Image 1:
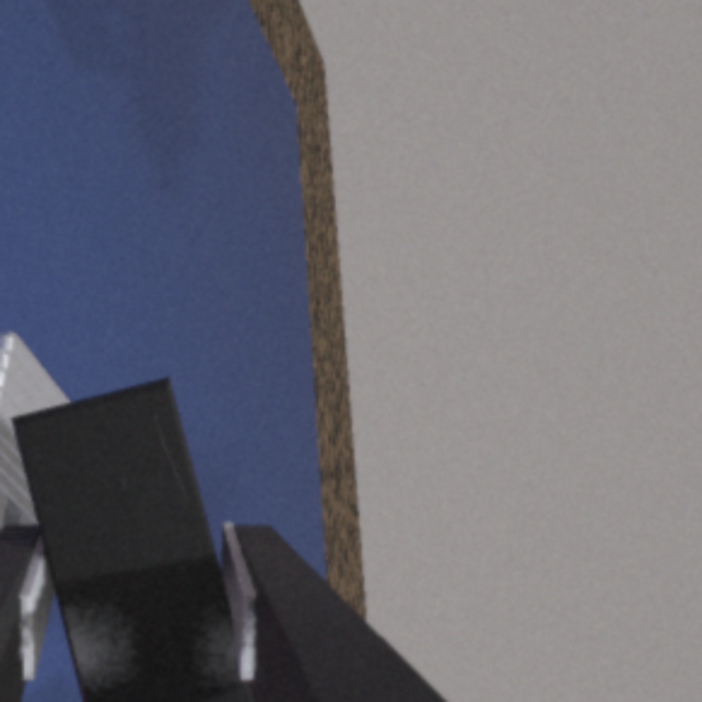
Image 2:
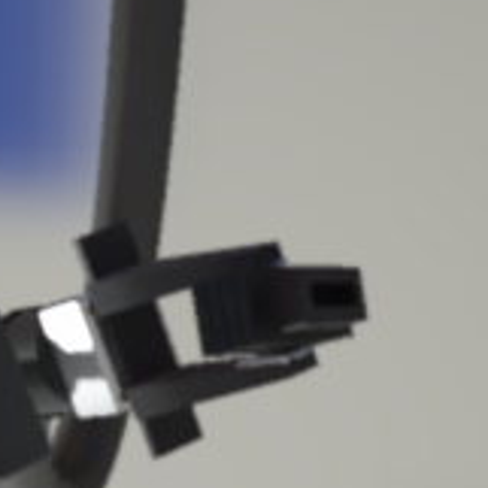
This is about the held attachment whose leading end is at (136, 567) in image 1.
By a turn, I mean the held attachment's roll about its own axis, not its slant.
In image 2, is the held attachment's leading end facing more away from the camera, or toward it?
Toward
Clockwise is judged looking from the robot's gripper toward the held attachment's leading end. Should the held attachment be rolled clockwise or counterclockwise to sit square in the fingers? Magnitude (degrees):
15° clockwise
